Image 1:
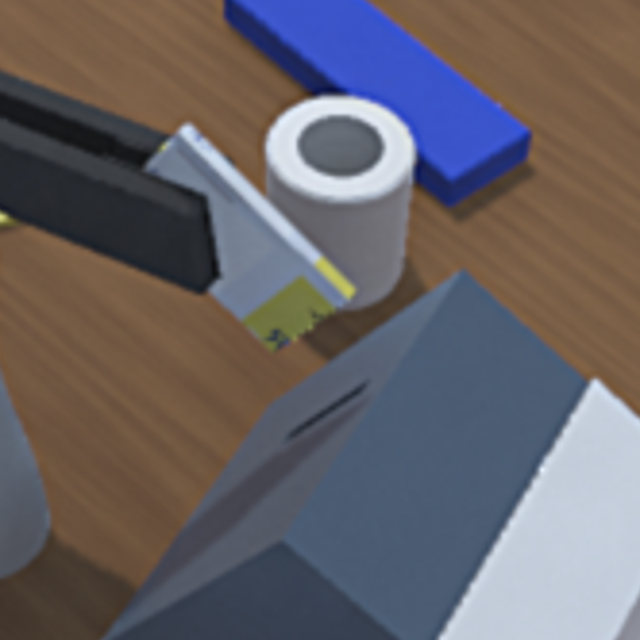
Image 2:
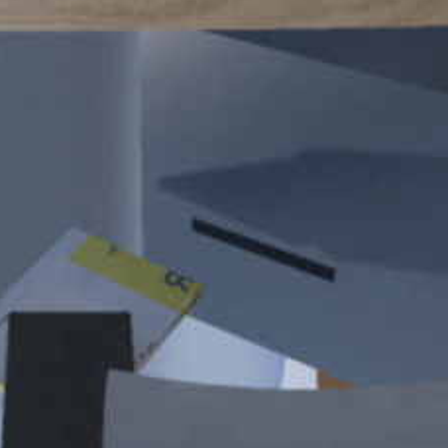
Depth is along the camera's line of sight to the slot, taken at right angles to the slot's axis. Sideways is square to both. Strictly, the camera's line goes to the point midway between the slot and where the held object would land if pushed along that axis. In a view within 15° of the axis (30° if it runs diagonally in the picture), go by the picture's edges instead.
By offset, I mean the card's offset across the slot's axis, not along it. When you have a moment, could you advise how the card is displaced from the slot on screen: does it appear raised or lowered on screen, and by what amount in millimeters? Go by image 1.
Raised, 9 mm

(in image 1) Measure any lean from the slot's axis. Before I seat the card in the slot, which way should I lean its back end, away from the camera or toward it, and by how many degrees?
Toward the camera, by 2 degrees.

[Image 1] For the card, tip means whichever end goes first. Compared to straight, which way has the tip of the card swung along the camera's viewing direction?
Toward the camera

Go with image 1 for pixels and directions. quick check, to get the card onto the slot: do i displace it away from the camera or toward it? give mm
away from the camera, 12 mm

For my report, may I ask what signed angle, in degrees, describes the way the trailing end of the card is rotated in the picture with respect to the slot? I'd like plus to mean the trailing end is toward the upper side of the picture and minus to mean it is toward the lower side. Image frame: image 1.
+3°
